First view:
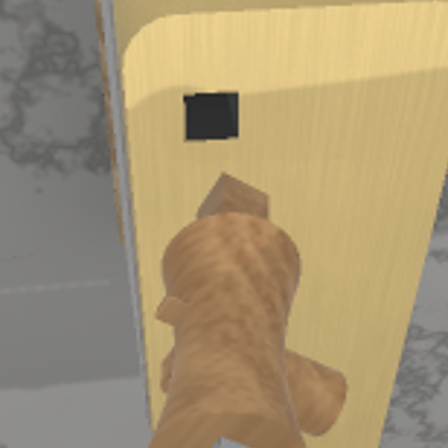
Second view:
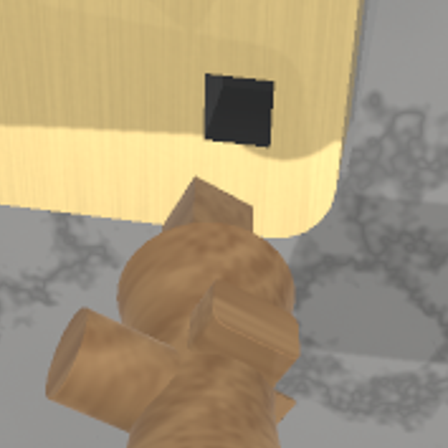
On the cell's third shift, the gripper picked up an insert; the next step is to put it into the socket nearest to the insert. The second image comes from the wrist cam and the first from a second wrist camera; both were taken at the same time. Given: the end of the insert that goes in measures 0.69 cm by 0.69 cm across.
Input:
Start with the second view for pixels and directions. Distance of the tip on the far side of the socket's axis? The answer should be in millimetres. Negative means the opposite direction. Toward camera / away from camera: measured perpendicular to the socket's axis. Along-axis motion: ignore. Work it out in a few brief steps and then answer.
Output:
The second view: tip at (207, 214), socket at (238, 111)
The first view: tip at (232, 201), socket at (211, 116)
Let g be the gap along the axis, d the offset away from the second view's camera, and s the offset to the right in the second view
s ≈ 0.3 mm
In the second view it looks 10.4 mm out along the axis: 0.46 g + 0.89 d = 10.4
In the first view it looks 10.7 mm out along the axis: 0.59 g - 0.73 d - 0.35 s = 10.7
Solving: g = 20.0 mm, d = 1.4 mm
=> 1.4

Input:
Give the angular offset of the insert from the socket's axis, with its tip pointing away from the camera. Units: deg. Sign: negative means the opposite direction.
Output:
-1

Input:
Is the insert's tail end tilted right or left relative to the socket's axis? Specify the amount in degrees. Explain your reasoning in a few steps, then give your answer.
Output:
Tip at (207, 214)
30 mm back along its center line: (204, 416)
If it were straight, that would be at (148, 396)
The difference has a component of 59.5 px right
At about 11.42 px/mm, that's 59.5 / 11.42 = 5.2 mm
Its tail end leans asin(5.2 / 30) = 10° that way, so its tip points left
=> 10° right

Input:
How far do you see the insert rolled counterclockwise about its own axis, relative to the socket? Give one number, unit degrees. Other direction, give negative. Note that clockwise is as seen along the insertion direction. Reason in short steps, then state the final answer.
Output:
Across its tip, its midline runs from (178, 199) to (235, 229)
Matched to the socket, that would run from (174, 213) to (240, 215)
So it's rolled about 29° clockwise
=> -29
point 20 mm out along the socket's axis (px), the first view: (232, 209)
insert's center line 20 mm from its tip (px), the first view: (230, 305)
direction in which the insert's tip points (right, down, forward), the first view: [0.00, -0.79, 0.61]
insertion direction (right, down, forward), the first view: [-0.16, -0.82, 0.54]
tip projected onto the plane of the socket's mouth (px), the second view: (237, 123)
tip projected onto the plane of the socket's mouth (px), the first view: (212, 108)
